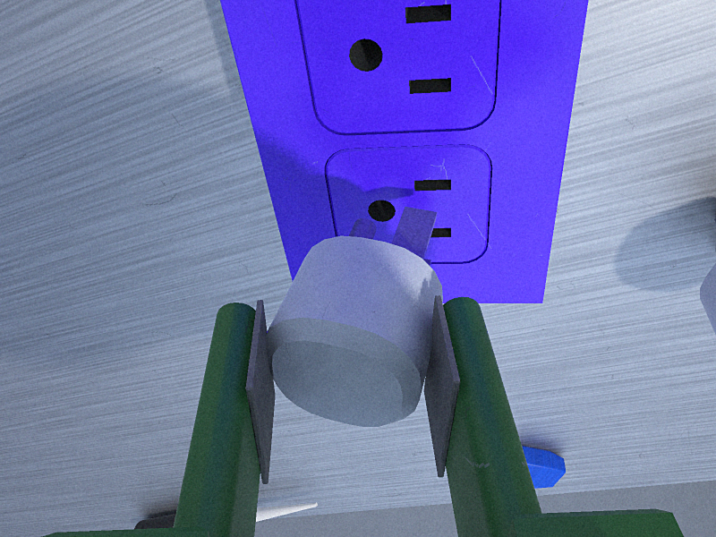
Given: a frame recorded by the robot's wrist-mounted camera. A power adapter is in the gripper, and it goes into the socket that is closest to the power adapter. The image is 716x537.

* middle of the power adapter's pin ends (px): (393, 231)
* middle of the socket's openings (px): (409, 210)
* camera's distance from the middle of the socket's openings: 12.7 cm
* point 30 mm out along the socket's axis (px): (402, 315)
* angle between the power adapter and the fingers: 19°
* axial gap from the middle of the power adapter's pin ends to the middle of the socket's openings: 7.9 mm
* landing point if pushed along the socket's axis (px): (396, 207)

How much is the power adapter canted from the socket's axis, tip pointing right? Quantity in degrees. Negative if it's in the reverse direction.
10

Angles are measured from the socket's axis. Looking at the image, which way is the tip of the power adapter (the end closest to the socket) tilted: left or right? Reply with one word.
right

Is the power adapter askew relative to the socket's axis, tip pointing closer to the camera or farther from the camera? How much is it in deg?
closer, 1°

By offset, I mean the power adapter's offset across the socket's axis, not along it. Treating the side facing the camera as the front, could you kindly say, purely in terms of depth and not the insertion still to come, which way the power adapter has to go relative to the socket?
Toward the back

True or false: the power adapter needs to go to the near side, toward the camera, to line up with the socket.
False

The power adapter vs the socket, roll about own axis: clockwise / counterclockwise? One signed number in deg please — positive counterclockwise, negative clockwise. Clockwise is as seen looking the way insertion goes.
-6

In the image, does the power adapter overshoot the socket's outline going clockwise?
Yes.

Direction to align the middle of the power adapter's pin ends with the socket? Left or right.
right
